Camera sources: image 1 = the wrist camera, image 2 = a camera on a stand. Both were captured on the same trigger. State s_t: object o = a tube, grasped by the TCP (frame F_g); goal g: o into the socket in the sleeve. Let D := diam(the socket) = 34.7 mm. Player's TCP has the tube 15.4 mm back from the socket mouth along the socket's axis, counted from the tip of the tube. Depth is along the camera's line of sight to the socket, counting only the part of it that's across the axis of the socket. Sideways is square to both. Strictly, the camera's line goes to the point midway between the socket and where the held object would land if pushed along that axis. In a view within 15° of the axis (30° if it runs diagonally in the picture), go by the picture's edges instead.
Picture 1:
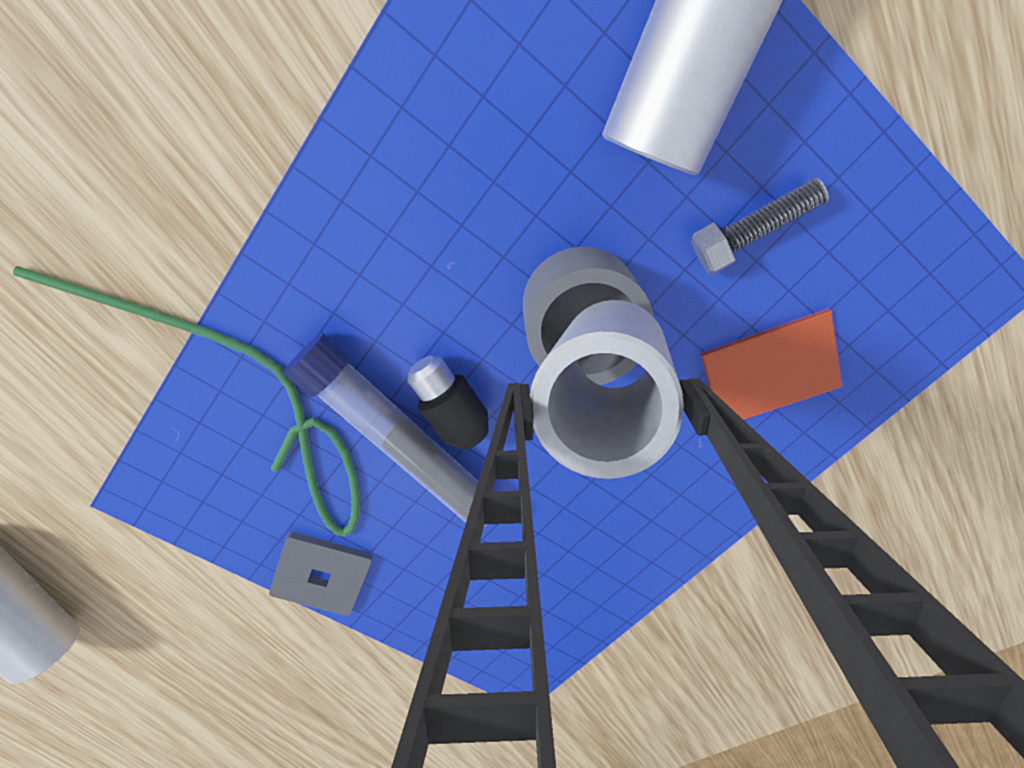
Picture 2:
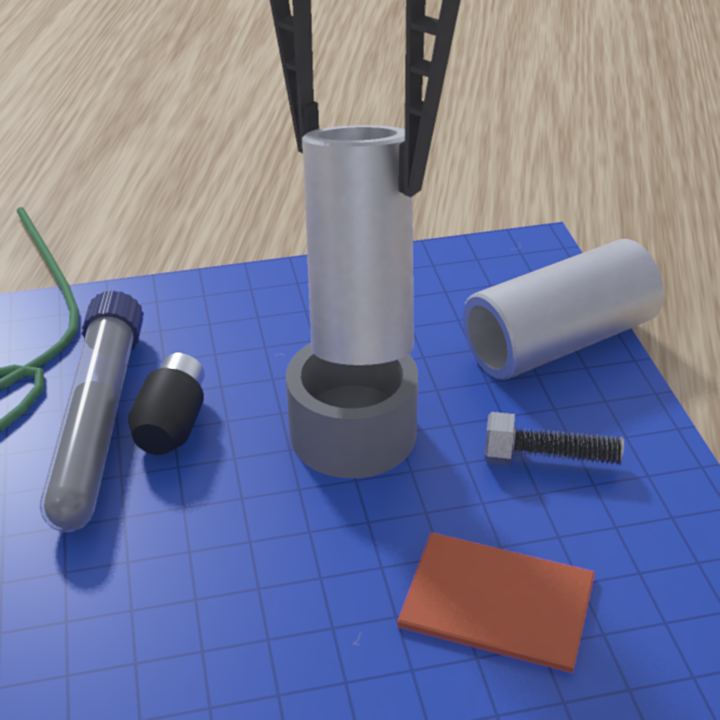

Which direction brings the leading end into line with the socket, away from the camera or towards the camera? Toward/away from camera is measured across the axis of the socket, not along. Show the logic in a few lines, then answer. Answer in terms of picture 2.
Picture 2: leading end at (362, 346), socket at (351, 374)
Picture 1: leading end at (613, 351), socket at (590, 330)
Let g be the gap along the axis, d the offset away from picture 2's camera, and s the offset to the right in picture 2
s ≈ 3.6 mm
In picture 2 it looks 8.9 mm out along the axis: 0.76 g + 0.65 d = 8.9
In picture 1 it looks 9.2 mm out along the axis: 0.42 g - 0.87 d - 0.27 s = 9.2
Solving: g = 15.4 mm, d = -4.3 mm
Answer: Away

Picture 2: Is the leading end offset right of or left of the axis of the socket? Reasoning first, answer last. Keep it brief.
Leading end at (362, 346), socket at (351, 374)
Gap along the axis ≈ 15.4 mm
Pushed straight in, it lands at (362, 382)
Its miss has a component of 10.8 px right
Scale that way ≈ 2.98 px/mm
Offset = 10.8 / 2.98 = 3.6 mm
Answer: Right

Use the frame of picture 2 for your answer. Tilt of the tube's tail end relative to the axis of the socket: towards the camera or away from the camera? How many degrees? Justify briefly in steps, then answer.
If it were straight, the tube would be seen about 51° from end-on
It's seen about 70° from end-on
Its tail end leans 70 - 51 = 19° away from the camera, so its leading end points towards the camera
Answer: 19° away
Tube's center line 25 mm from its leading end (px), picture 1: (611, 366)
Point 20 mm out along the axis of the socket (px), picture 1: (599, 354)
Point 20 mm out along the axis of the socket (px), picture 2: (351, 327)
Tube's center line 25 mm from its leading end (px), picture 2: (360, 272)
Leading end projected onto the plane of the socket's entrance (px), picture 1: (605, 332)

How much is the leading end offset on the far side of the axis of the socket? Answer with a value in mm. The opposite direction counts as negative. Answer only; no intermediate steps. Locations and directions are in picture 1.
3.2

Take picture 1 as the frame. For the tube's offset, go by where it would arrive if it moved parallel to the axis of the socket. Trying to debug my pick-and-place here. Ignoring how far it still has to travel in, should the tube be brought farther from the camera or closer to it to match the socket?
Closer
